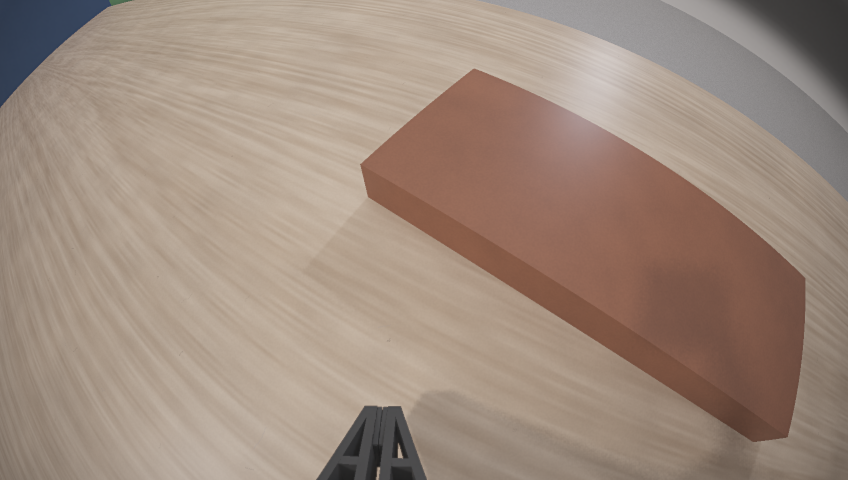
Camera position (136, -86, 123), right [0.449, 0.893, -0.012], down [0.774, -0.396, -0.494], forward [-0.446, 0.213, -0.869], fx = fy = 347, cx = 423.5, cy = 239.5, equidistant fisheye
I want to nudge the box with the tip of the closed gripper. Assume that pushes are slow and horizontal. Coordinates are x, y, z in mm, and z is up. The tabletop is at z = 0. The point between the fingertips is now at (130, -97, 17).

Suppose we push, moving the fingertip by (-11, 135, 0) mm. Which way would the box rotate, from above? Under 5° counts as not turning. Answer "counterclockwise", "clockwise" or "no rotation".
no rotation
